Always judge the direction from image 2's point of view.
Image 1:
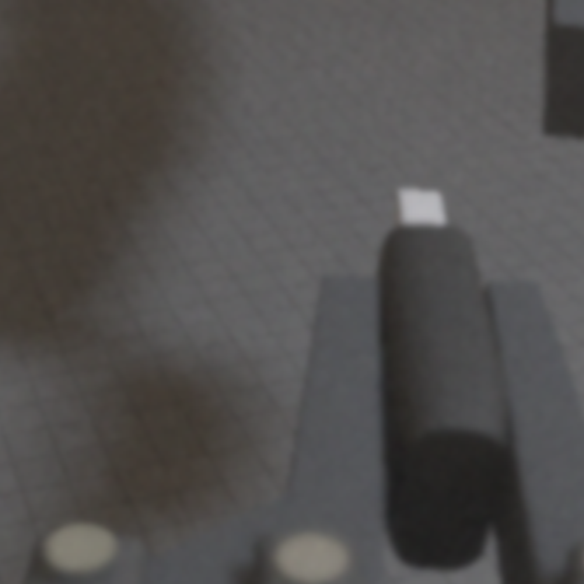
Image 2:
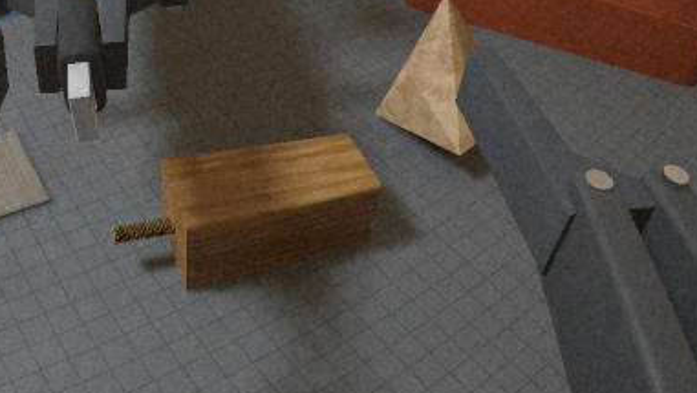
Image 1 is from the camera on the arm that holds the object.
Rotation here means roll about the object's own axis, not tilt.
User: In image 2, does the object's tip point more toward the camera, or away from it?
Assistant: toward
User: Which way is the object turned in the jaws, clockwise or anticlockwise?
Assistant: anticlockwise
